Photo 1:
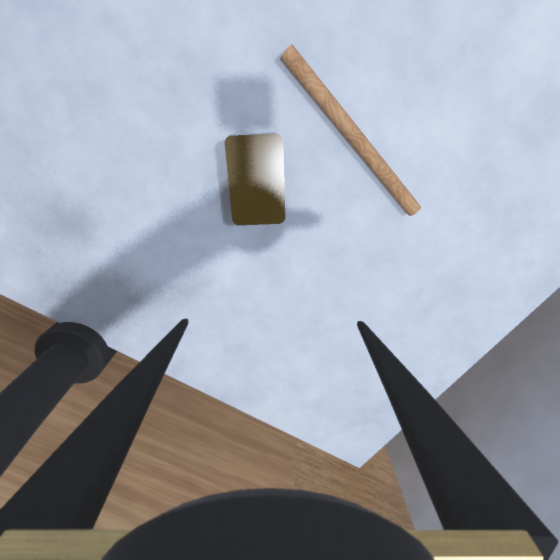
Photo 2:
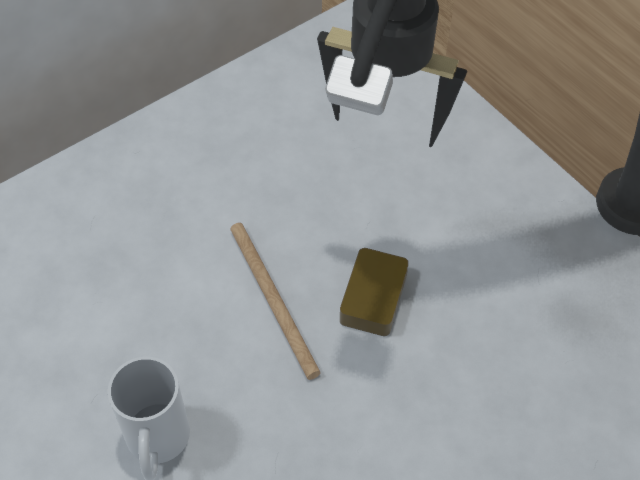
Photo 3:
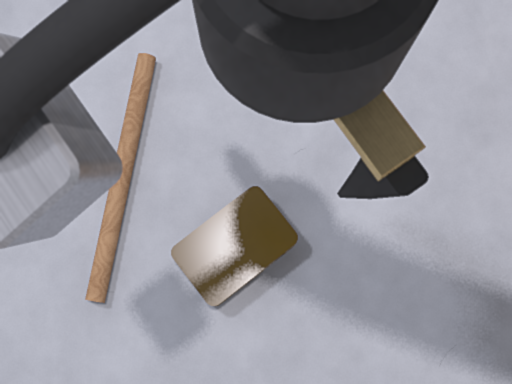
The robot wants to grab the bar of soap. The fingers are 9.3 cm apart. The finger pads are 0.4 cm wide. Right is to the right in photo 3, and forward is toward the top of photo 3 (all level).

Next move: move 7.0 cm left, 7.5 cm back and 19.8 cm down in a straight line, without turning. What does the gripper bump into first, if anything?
Nothing
